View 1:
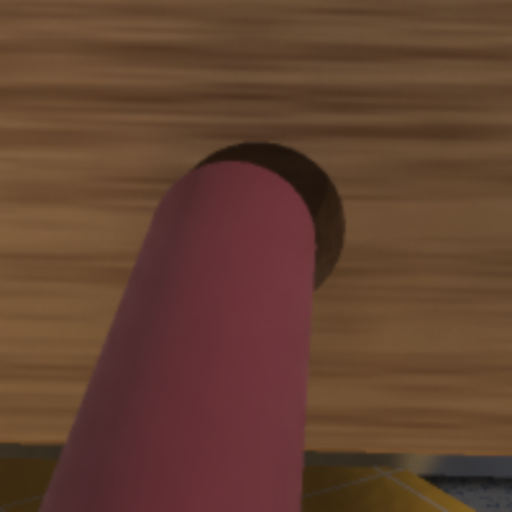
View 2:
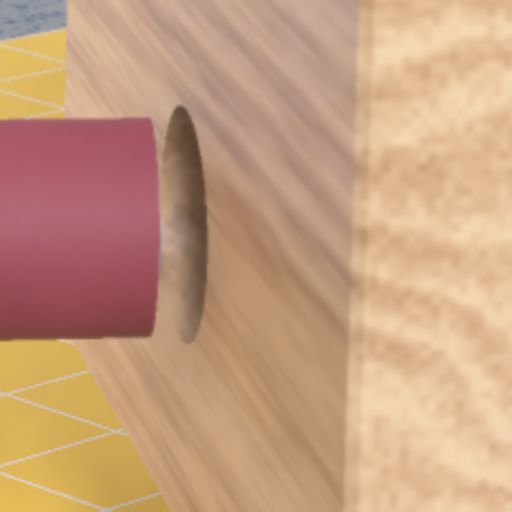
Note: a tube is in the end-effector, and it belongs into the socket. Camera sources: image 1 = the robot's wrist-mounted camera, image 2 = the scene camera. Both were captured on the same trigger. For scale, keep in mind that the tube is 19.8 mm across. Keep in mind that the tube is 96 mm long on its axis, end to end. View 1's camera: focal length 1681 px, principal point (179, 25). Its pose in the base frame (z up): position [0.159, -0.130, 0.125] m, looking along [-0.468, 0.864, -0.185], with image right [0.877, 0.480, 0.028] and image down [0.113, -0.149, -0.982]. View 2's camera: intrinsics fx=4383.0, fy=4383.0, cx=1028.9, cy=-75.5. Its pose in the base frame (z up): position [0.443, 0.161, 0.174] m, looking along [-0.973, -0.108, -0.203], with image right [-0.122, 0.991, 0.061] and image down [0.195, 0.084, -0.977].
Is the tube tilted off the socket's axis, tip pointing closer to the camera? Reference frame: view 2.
Yes
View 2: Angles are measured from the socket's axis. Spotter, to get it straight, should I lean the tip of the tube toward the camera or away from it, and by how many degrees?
Away from the camera, 5°
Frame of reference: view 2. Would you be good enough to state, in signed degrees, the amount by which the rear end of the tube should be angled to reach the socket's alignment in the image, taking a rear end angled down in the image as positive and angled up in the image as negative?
+2°
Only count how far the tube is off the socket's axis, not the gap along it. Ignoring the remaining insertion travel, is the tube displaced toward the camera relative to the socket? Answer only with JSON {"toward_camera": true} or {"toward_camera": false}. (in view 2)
{"toward_camera": false}
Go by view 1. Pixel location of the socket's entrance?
(256, 228)
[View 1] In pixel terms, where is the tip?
(232, 241)
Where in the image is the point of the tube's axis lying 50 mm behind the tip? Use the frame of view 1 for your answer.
(195, 411)
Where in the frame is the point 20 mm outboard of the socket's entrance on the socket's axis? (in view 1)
(264, 283)
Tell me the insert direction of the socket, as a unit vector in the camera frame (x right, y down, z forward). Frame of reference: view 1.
[0.00, -0.19, 0.98]
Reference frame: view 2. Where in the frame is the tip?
(149, 227)
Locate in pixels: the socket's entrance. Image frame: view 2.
(183, 224)
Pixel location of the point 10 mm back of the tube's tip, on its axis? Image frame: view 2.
(35, 229)
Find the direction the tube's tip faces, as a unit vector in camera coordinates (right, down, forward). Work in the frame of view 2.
[0.96, 0.00, 0.28]
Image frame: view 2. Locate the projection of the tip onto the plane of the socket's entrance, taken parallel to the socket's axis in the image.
(177, 225)
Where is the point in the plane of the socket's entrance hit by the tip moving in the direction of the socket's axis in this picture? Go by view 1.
(231, 235)
